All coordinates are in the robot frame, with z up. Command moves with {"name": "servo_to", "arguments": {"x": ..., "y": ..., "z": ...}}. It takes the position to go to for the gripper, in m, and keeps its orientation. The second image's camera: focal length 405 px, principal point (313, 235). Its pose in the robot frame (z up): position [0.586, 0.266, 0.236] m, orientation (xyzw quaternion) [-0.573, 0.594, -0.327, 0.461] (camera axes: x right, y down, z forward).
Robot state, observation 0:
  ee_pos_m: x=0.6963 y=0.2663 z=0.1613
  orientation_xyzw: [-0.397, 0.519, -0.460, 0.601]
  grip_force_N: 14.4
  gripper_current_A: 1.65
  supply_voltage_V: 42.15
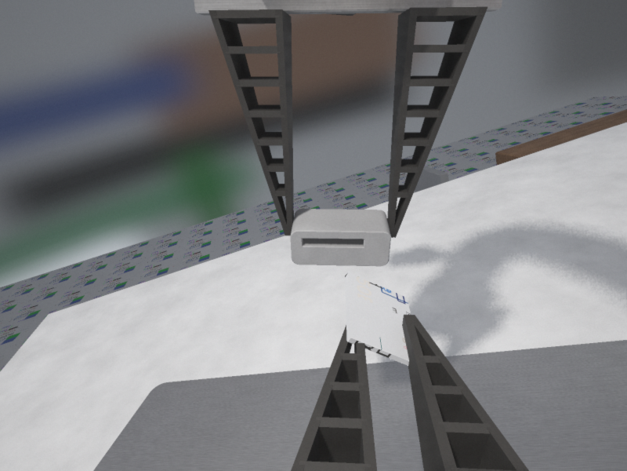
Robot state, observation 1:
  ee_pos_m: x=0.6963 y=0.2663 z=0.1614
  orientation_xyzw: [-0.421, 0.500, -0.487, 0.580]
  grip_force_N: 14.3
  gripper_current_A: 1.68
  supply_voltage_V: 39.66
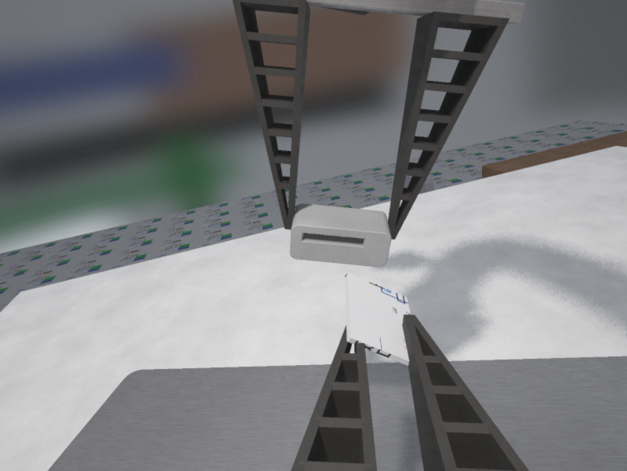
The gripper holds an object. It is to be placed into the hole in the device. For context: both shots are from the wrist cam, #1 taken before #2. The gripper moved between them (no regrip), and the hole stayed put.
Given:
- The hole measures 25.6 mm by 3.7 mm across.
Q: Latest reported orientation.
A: [-0.421, 0.500, -0.487, 0.580]

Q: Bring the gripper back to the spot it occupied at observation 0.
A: {"name": "servo_to", "arguments": {"x": 0.6963, "y": 0.2663, "z": 0.1613}}

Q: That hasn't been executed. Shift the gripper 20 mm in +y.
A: {"name": "servo_to", "arguments": {"x": 0.6963, "y": 0.2863, "z": 0.1614}}
